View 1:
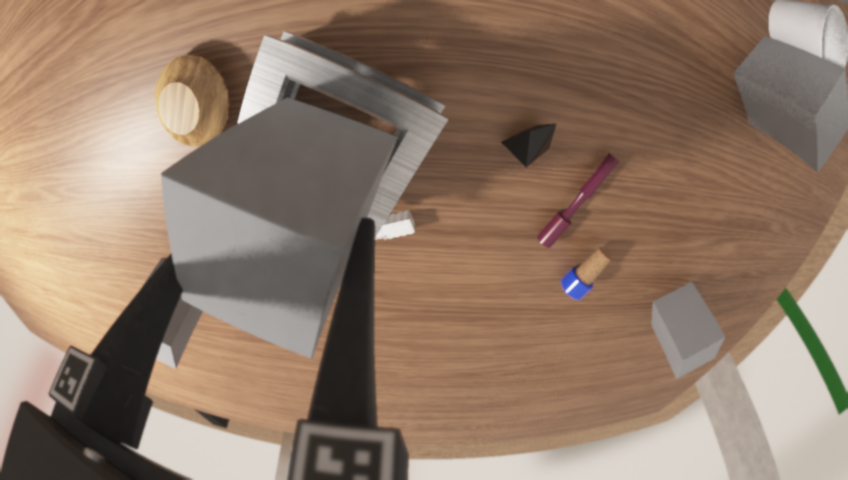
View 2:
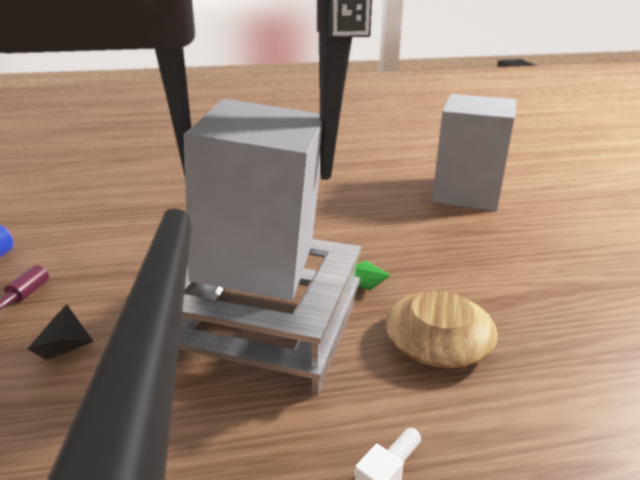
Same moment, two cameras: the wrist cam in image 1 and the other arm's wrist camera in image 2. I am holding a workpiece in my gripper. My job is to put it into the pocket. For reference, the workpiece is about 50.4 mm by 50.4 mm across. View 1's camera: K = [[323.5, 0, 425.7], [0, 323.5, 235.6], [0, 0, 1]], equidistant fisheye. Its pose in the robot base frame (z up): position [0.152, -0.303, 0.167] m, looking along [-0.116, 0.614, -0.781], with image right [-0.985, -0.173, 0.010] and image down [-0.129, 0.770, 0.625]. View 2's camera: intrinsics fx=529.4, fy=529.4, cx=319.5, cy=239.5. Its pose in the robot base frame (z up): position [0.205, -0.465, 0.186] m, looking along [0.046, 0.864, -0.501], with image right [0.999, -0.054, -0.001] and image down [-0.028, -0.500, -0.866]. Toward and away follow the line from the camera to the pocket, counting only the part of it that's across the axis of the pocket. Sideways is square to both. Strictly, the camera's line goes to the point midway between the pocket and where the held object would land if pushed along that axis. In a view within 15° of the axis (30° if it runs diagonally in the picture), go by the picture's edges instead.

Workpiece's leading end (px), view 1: (326,167)
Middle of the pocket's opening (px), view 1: (322,156)
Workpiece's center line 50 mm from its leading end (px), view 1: (274,231)
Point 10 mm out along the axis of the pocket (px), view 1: (316,166)
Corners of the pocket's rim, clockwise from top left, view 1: (288,80), (402,131), (353,221), (257,180)
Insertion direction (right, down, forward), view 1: [-0.01, -0.62, 0.78]
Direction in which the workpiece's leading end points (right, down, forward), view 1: [0.09, -0.58, 0.81]
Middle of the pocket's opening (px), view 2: (259,271)
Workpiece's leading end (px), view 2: (254,262)
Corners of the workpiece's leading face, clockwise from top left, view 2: (222,229), (311,245), (292,301), (188,281)
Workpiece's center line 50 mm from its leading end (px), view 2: (258,172)
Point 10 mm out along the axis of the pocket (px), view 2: (258,254)
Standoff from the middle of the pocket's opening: 3.1 mm
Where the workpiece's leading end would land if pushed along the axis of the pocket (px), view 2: (254,267)
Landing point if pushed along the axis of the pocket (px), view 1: (327,164)

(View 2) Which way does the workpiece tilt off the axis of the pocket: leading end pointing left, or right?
Left

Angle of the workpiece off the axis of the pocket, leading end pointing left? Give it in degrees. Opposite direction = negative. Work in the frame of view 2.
5.7

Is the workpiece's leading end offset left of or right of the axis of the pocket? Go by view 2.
Left

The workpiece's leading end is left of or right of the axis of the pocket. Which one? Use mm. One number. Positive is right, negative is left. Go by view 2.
-2.5

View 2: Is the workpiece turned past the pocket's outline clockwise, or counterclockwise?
counterclockwise

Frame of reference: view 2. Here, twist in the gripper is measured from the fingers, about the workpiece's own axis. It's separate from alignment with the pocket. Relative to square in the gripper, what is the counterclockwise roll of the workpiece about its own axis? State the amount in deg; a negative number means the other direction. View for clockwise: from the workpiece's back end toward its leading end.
-22.7

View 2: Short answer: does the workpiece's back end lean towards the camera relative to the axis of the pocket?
Yes

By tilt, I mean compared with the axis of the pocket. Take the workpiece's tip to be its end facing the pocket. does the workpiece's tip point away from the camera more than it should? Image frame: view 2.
yes

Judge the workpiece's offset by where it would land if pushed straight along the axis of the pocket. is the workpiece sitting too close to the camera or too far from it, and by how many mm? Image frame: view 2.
too far from the camera, 3.7 mm

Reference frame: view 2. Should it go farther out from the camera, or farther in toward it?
Farther in toward the camera, 3.7 mm.
